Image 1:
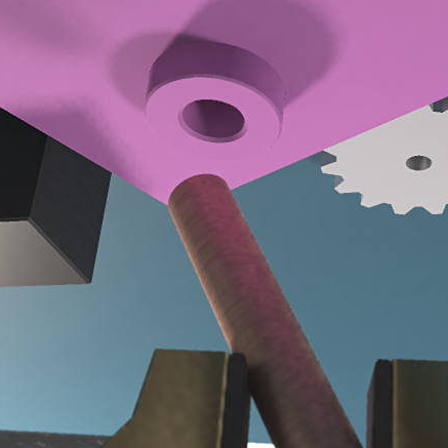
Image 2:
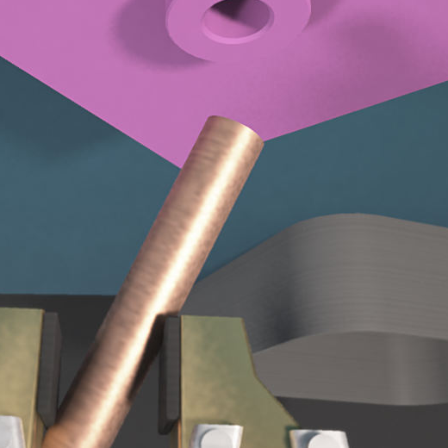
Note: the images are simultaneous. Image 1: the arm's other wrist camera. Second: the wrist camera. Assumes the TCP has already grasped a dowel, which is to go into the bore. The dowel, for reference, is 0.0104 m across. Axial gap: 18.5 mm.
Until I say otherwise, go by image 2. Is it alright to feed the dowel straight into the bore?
No. Swing the dowel's tail end 28° to the right and 9° toward the viewer, pivoting on its tip. Shift the dowel 0.9 mm to the right and 4.2 mm toward the viewer. Then guide it straight in.
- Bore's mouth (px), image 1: (213, 122)
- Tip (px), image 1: (199, 199)
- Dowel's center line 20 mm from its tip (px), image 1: (241, 286)
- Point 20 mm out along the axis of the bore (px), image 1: (200, 220)
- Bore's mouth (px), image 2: (237, 21)
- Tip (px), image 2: (235, 132)
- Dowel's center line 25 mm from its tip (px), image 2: (167, 265)
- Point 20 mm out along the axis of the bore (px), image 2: (240, 127)
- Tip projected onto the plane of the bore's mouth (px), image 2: (232, 37)
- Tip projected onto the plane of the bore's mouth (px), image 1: (211, 106)
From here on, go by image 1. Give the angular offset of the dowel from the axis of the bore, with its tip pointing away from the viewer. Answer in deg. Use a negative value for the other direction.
19
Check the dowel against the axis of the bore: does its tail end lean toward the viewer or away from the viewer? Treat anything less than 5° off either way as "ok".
Toward
